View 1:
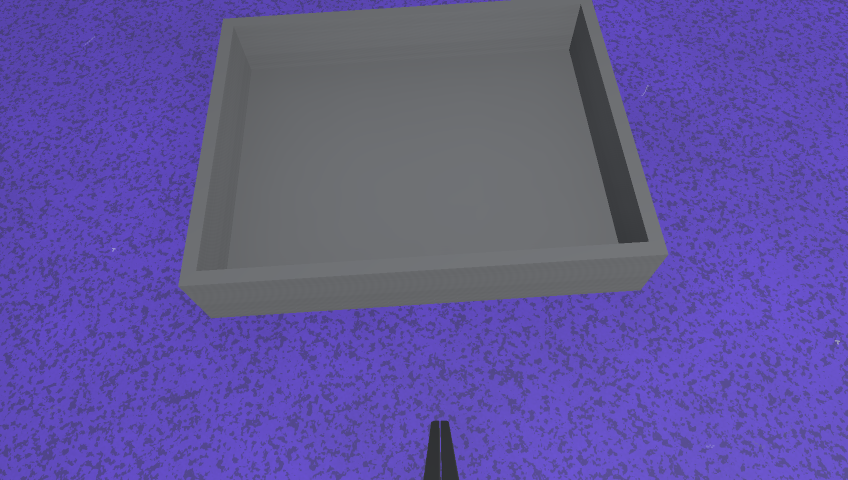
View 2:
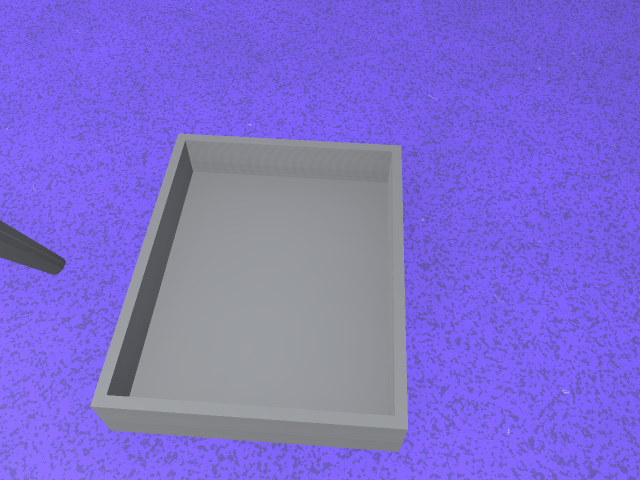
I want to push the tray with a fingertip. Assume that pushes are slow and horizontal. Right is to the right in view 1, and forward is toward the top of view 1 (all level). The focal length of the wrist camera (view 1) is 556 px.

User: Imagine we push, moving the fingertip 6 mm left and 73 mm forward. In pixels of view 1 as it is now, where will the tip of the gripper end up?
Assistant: (418, 188)

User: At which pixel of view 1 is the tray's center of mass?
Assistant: (416, 152)

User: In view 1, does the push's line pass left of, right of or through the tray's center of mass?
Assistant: Through it

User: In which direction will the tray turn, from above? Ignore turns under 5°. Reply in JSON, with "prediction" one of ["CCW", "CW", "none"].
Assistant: {"prediction": "none"}

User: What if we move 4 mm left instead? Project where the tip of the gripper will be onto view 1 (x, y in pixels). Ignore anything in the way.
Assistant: (425, 431)
